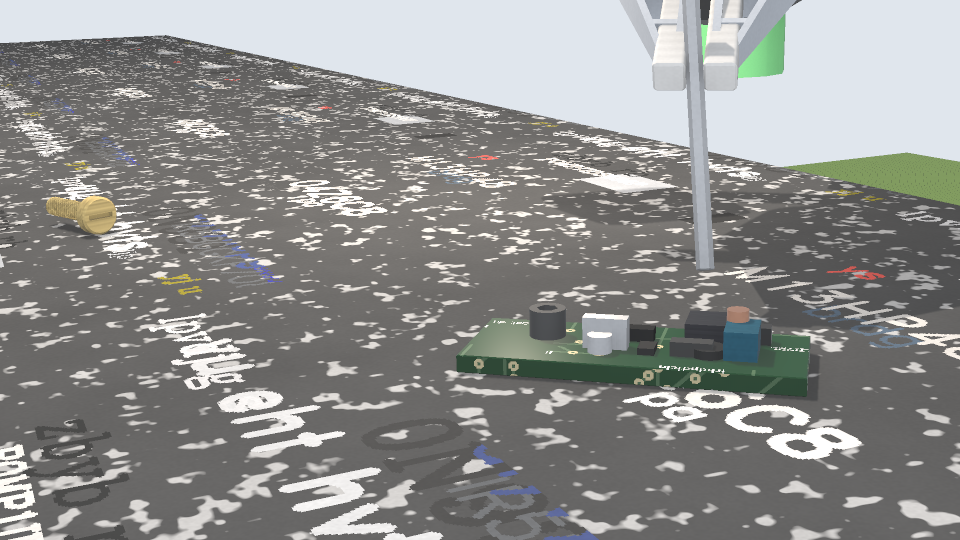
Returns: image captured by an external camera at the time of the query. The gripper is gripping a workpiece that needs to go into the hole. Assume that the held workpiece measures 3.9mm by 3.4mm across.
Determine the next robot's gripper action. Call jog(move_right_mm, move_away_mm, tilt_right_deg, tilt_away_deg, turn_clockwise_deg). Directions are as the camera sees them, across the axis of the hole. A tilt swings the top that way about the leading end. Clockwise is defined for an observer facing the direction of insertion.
jog(-32.4, -27.7, 3, -20, 2)
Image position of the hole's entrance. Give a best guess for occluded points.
[547, 307]
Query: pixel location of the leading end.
[705, 270]
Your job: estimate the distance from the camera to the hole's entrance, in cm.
23.6 cm
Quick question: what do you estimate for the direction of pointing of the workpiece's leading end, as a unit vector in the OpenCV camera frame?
[0.03, 0.99, -0.10]
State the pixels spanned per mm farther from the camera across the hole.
1.5
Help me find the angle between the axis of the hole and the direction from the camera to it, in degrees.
74
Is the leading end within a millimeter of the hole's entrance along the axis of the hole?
Yes
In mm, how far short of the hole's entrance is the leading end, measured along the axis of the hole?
0.7 mm
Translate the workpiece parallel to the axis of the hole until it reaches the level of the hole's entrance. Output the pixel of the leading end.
[705, 273]
